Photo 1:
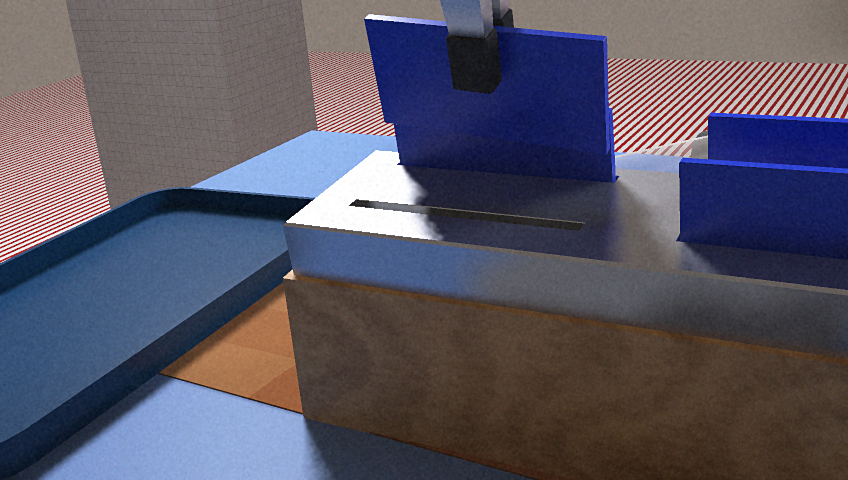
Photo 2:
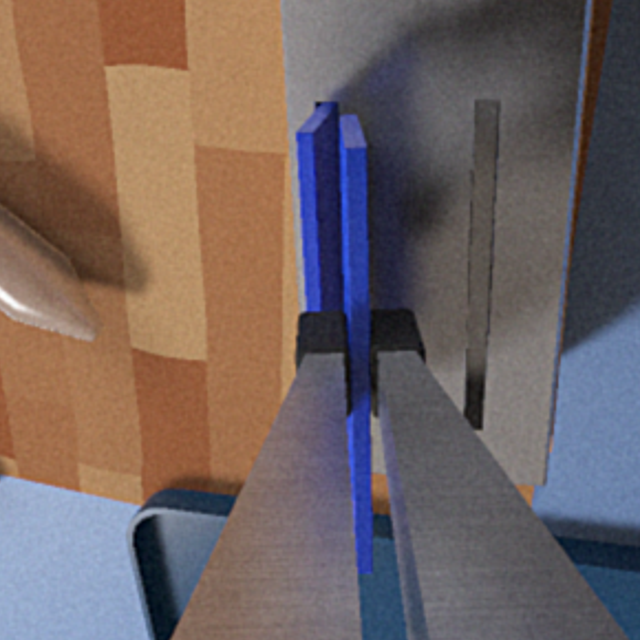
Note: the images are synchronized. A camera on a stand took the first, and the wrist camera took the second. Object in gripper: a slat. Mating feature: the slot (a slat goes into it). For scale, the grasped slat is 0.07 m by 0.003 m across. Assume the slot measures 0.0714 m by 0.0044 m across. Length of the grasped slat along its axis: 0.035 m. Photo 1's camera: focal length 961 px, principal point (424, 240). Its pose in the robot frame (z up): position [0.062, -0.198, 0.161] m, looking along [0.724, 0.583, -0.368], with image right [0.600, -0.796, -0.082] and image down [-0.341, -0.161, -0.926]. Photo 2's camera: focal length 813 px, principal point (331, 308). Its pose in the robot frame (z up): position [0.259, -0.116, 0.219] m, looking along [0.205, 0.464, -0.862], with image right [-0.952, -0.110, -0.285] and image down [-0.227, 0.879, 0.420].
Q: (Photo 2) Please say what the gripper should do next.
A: Swing the slat's tail end 10° left and 7° to the far side, pivoting on its leading end. Move the slat 2.36 cm right and 0.32 cm to the near side. Then guide it straight in.
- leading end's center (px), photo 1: (491, 135)
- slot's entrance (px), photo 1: (460, 213)
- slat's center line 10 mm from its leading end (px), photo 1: (488, 106)
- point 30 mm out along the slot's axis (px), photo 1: (446, 113)
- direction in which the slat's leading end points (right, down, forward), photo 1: [0.14, 0.76, 0.63]
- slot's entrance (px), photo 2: (479, 281)
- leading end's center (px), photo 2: (352, 302)
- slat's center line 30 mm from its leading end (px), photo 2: (359, 368)
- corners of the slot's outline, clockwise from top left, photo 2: (475, 101), (499, 101), (483, 431), (463, 430)
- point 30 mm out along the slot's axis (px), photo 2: (477, 352)
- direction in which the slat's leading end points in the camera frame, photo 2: [-0.01, -0.35, 0.94]
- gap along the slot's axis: 1.39 cm
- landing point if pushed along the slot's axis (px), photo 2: (362, 274)
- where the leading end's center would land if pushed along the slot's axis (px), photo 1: (496, 178)
